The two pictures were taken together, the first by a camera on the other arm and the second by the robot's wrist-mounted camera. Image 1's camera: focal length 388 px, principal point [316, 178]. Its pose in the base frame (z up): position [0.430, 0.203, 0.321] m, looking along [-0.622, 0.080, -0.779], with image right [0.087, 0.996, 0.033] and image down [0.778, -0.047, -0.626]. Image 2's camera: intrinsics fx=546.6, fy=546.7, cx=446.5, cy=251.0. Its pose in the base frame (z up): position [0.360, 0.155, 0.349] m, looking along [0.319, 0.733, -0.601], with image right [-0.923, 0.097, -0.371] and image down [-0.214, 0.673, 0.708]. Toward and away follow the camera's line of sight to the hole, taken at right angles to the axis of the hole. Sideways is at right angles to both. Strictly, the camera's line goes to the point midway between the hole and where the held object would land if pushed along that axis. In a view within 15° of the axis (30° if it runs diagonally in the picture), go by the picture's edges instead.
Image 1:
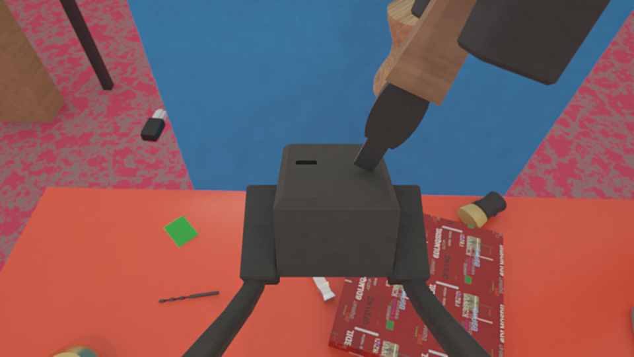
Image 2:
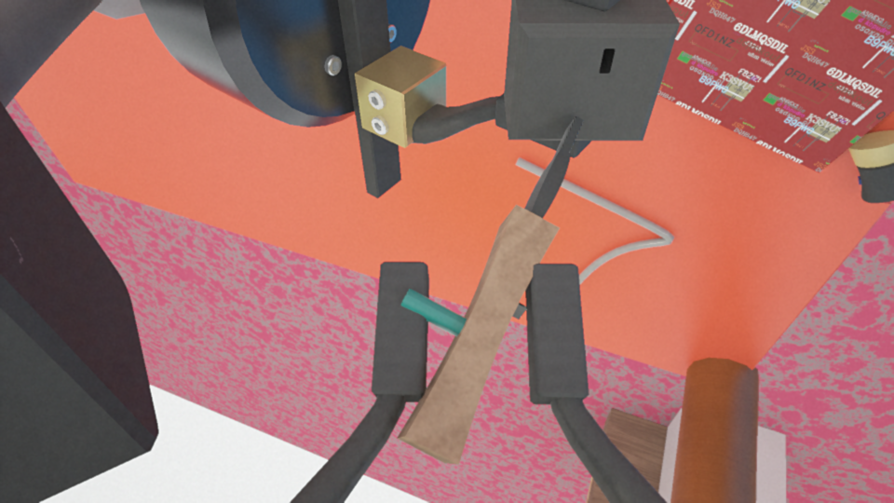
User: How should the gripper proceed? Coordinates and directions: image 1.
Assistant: Swing the grasped object's back end 15.9 deg to the left and 24.2 deg away from the viewer, pivoting on its tip. Roll it 17.2 deg anticlockwise, as seen from its back end. Move the grasped object 13 mm to the left and 3 mm away from the viewer. Then guide it straight in.
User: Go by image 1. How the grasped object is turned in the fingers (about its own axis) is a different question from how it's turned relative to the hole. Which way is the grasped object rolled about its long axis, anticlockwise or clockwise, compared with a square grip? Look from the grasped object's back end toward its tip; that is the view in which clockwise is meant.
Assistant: clockwise
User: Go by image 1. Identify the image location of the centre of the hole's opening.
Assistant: [306, 162]
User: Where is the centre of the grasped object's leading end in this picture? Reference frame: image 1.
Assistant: [363, 165]
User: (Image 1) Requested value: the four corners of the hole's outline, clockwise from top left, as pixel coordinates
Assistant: [295, 160], [316, 160], [316, 164], [295, 164]
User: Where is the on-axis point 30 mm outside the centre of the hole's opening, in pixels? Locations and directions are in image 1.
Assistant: [304, 23]
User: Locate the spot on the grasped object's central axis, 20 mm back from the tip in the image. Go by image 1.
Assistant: [403, 101]
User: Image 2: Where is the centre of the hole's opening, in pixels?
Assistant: [607, 61]
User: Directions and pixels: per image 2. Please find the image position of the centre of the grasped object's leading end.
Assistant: [575, 124]
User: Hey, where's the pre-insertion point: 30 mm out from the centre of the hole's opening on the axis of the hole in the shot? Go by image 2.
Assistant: [643, 165]
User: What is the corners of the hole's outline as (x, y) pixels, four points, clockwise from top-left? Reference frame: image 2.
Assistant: [604, 48], [615, 48], [609, 73], [598, 73]
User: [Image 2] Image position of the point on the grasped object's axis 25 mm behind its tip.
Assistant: [529, 225]
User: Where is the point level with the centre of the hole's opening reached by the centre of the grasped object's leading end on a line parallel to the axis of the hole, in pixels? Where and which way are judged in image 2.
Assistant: [574, 120]
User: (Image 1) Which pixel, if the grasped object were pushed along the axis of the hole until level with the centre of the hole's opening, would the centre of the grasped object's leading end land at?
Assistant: [363, 170]
